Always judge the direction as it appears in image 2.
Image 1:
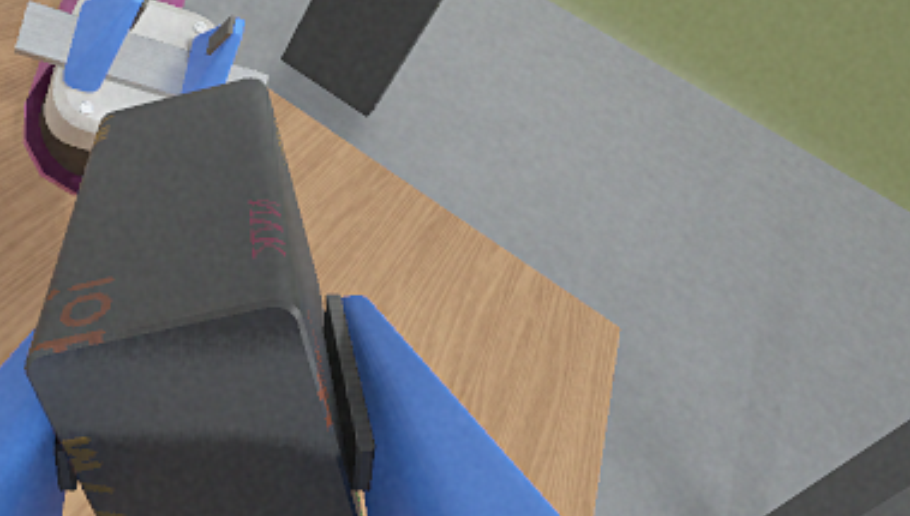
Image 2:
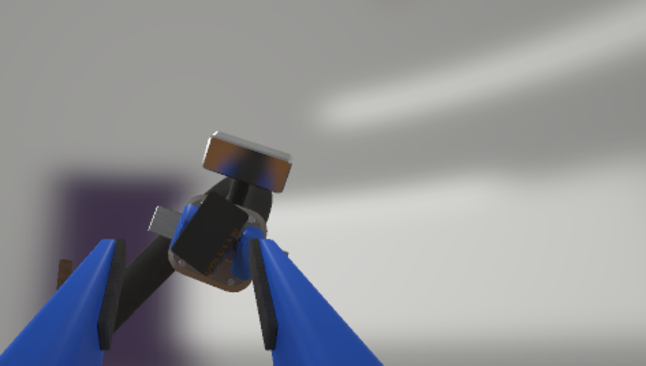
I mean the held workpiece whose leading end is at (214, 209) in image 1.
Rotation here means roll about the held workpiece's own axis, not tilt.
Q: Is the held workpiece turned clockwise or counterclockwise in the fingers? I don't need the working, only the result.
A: Clockwise
